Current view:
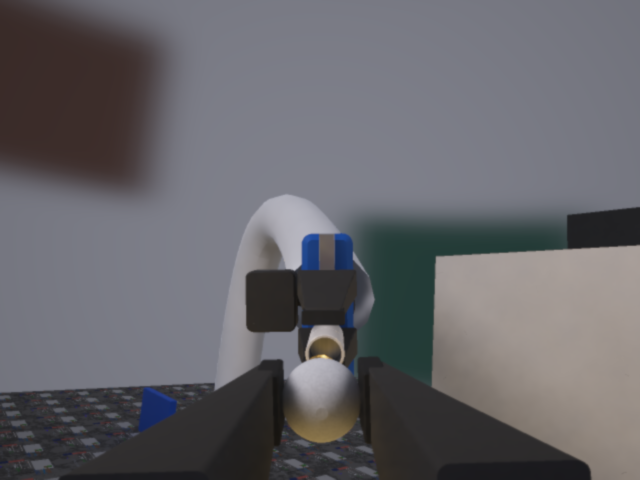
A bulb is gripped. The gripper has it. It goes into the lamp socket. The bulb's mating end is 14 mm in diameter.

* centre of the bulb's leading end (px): [320, 372]
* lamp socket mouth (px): [324, 354]
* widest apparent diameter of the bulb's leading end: 35 px
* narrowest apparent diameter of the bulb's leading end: 35 px
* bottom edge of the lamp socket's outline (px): [324, 370]
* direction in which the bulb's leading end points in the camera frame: [-0.01, 0.01, 1.00]
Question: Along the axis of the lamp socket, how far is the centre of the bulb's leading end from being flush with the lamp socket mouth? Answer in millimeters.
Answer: Hard to tell from nearly end-on: roughly 15 to 36 mm. A look from the side would help.
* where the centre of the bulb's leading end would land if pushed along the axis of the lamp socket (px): [322, 357]
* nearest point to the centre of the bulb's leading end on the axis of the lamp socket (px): [323, 368]
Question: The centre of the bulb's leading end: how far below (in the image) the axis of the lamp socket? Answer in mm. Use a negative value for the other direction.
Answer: +1.5
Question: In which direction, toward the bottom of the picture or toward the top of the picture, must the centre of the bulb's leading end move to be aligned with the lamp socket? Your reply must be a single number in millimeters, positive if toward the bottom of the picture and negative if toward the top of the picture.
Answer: -1.5
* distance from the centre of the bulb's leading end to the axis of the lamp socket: 1.8 mm
